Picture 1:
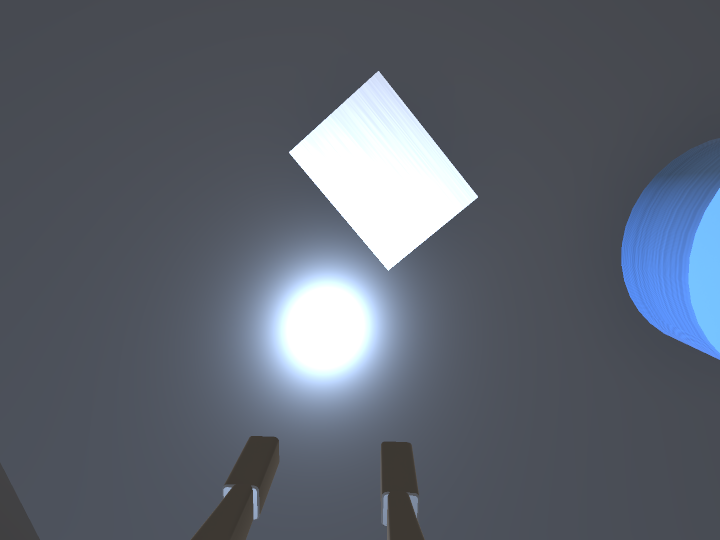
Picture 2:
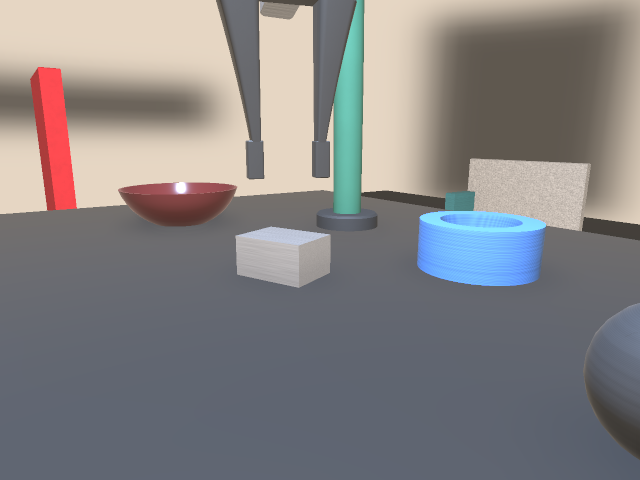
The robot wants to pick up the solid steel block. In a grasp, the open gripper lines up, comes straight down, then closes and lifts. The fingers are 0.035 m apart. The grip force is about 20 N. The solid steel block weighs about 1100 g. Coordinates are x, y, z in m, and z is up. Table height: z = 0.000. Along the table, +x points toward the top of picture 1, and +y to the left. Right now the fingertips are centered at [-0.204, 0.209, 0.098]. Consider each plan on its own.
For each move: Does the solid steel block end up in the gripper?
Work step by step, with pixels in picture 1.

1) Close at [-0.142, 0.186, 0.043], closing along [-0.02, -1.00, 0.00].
Open fingertips: [353, 252] and [431, 254]
Their height above the table: 0.043 m
Way in: clear.
Between the pads: nothing. They close 0.006 m short of it.
Answer: No.

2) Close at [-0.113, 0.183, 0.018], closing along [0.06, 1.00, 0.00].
Open fingertips: [362, 186] and [432, 191]
Their height above the table: 0.018 m
Way in: a finger hits the solid steel block at [338, 194].
Answer: No.
